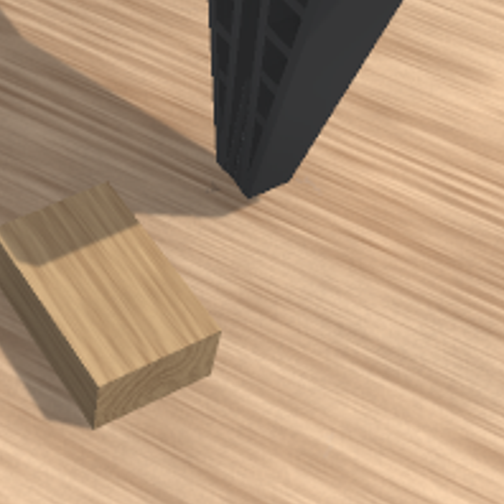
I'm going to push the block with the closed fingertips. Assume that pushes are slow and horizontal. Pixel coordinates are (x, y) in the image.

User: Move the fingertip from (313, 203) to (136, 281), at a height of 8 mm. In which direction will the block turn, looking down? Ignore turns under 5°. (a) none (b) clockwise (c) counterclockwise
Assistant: a
